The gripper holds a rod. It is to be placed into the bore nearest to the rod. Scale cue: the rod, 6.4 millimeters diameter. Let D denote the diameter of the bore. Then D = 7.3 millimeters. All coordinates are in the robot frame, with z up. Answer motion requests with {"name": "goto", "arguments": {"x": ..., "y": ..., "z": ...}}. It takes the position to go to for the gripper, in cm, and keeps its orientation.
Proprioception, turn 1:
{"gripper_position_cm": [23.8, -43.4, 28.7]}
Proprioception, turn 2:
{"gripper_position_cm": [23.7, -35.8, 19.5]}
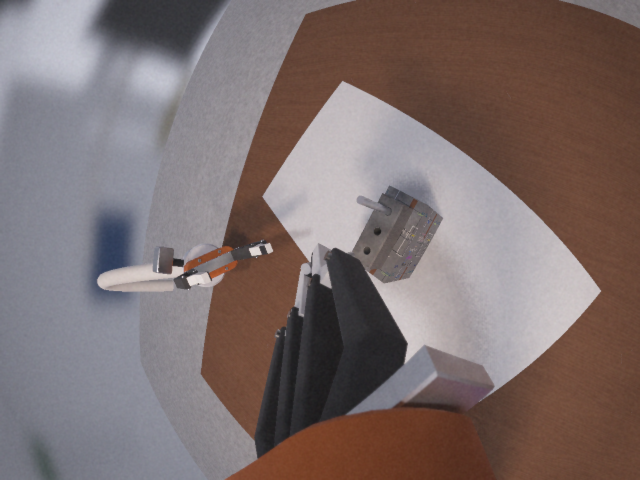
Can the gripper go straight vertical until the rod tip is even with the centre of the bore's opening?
{"name": "goto", "arguments": {"x": 23.7, "y": -35.8, "z": 16.9}}
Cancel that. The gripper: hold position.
{"name": "goto", "arguments": {"x": 23.7, "y": -35.8, "z": 19.5}}
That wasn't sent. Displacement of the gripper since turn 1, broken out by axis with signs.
[-0.1, 7.6, -9.2]
